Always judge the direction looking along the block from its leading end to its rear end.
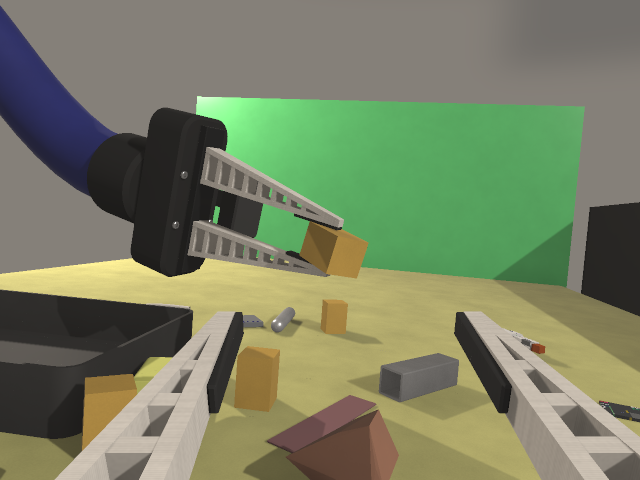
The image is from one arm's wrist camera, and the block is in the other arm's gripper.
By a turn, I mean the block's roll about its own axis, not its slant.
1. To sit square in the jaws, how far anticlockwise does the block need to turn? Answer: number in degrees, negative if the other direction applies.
4.8
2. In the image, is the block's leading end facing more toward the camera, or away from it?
toward
